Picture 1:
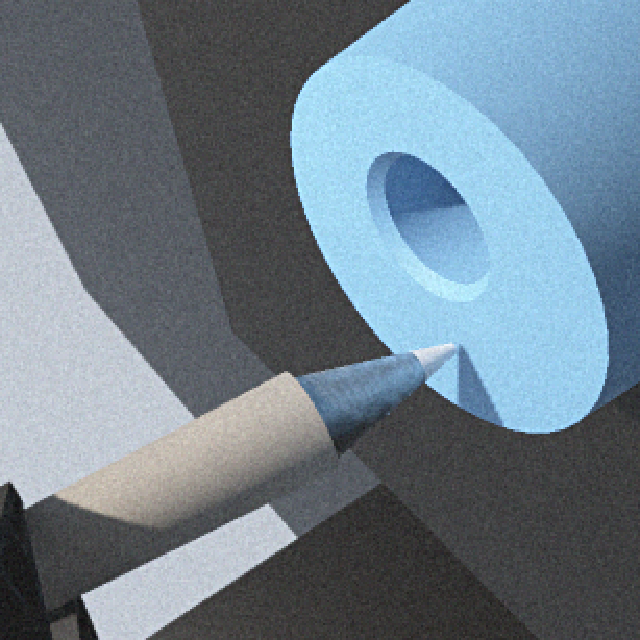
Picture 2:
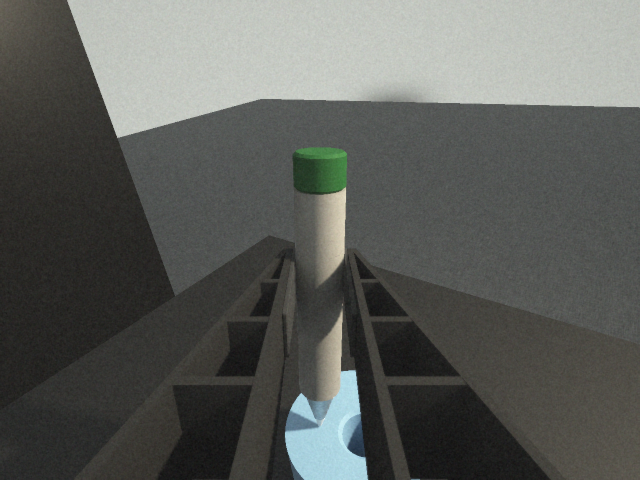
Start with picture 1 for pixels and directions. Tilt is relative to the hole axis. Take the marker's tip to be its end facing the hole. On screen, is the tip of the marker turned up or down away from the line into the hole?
down

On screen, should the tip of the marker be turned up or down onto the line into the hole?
up

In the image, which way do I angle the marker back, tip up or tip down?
Tip up

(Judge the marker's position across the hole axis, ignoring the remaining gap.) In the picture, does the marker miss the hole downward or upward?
It misses downward in the picture.

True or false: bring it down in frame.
False

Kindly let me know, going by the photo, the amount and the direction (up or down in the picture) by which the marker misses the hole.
Down, 17 mm

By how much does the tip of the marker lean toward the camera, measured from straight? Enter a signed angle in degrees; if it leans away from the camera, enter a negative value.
4°

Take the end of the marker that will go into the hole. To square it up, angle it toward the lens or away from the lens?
Away from the lens

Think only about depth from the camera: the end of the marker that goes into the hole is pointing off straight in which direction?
Toward the camera

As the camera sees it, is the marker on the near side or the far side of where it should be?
the far side
